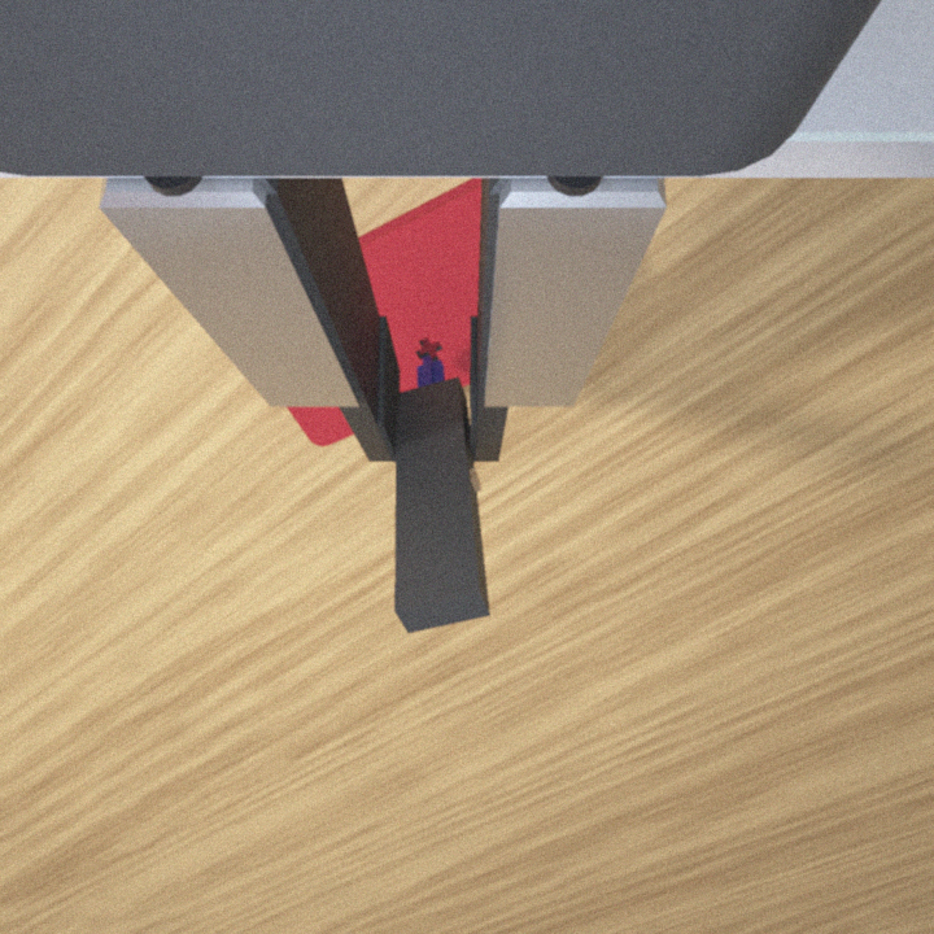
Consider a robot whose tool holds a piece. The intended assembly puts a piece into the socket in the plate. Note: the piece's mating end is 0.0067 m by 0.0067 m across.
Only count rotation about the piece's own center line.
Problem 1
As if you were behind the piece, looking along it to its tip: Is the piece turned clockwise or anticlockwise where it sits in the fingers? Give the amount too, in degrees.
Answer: 16° anticlockwise

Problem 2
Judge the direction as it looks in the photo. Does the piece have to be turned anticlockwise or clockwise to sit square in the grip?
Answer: Clockwise

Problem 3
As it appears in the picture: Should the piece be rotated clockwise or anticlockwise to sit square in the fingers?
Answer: Clockwise

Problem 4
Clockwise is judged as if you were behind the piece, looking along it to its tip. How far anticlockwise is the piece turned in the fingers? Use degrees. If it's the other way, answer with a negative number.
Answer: 16
